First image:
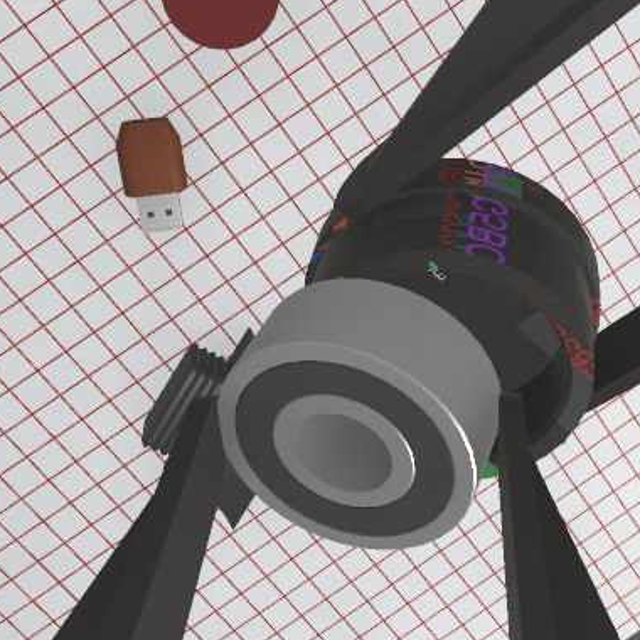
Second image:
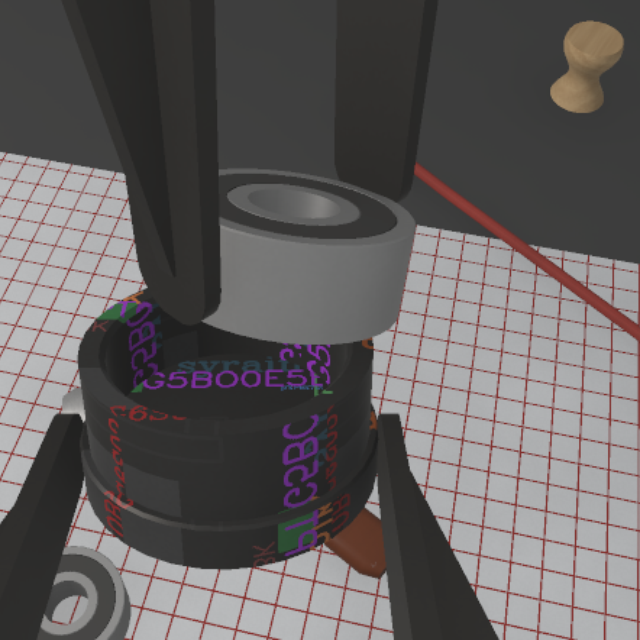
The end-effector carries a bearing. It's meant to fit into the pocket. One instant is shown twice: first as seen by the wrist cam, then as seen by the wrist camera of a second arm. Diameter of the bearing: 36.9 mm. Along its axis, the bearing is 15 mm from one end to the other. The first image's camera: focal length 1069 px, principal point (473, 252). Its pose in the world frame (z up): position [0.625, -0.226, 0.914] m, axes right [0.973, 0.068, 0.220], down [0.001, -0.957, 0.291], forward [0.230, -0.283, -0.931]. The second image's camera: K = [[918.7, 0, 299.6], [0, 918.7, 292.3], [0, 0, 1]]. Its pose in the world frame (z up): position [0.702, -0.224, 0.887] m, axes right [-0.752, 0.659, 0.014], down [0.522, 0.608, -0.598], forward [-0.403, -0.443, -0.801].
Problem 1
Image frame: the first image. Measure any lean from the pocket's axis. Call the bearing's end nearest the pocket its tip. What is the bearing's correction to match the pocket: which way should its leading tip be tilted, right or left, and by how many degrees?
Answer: Left, 11 degrees

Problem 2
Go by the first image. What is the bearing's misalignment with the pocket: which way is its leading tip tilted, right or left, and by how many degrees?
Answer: Right, 11 degrees

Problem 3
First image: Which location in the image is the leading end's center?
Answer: (378, 384)

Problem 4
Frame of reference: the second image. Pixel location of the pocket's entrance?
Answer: (226, 342)

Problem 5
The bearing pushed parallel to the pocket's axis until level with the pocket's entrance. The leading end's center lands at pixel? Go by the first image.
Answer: (384, 354)

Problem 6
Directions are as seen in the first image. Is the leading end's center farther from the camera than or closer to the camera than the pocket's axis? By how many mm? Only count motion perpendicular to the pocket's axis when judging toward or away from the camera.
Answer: closer, 2.1 mm

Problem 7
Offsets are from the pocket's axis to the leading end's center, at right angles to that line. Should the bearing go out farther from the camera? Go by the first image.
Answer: Yes

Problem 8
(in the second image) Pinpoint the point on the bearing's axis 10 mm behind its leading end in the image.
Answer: (290, 231)

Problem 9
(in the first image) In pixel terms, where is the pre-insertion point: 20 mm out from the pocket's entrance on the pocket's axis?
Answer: (429, 471)

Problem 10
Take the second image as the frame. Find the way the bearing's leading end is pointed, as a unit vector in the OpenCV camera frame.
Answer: [-0.14, 0.92, 0.37]

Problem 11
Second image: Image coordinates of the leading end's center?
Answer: (281, 292)

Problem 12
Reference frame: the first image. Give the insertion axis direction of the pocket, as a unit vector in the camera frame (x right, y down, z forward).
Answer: [0.07, -0.56, 0.83]

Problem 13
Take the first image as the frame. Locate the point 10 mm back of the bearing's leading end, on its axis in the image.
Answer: (354, 431)

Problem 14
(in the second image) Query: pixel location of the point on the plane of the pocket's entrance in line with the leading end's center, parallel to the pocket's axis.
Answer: (281, 329)

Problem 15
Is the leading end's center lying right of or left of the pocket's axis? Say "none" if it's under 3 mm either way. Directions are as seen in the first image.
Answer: left

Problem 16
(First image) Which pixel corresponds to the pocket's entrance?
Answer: (442, 374)

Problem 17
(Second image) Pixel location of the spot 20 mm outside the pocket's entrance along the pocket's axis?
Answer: (221, 226)
